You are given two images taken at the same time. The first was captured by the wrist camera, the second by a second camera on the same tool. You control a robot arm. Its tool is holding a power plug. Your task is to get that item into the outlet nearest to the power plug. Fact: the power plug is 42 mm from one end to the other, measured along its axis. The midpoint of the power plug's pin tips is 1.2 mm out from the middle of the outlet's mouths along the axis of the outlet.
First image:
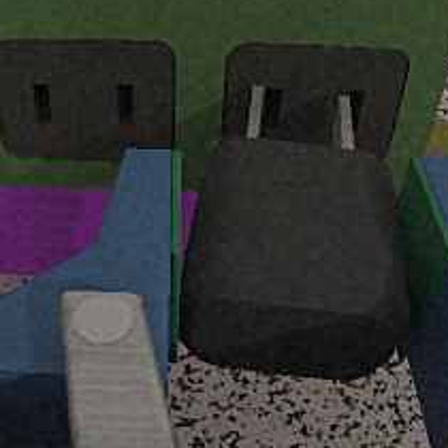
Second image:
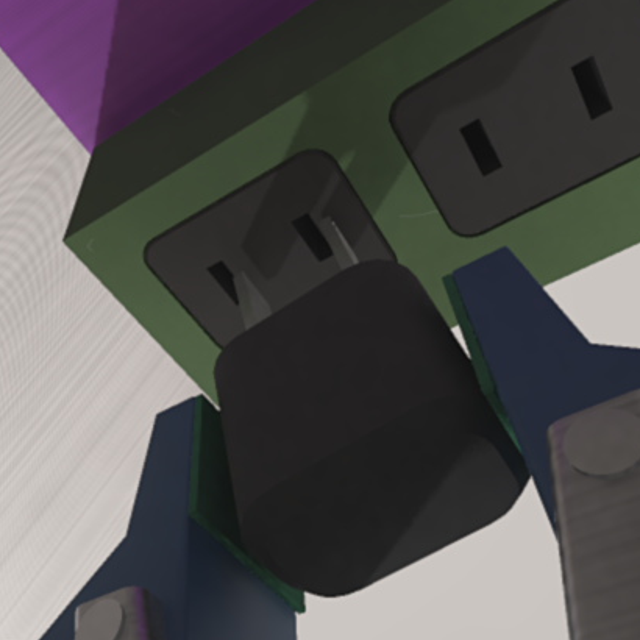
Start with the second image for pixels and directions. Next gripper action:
Tilt the power plug's back end 8 deg to the left and 4 deg away from the viewer, pivoting on its tip. Move the power plug 3 mm to the left. Then push it straight in.

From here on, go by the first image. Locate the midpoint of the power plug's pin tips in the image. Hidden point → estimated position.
(298, 107)

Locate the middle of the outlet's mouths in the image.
(313, 109)

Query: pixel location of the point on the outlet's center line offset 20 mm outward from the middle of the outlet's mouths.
(336, 199)

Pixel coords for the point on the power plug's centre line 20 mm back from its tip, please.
(296, 196)

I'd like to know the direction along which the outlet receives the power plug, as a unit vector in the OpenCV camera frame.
[0.02, -0.62, 0.78]

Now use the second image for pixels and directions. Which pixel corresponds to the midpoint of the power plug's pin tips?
(292, 263)

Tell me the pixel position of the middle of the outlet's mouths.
(270, 261)

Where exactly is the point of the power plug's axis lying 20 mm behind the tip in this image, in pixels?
(328, 356)

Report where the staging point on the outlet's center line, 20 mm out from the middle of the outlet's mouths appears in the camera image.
(276, 365)

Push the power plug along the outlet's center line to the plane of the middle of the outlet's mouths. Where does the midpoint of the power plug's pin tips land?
(291, 258)

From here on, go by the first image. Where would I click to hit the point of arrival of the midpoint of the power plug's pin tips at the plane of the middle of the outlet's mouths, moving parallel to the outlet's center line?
(297, 102)
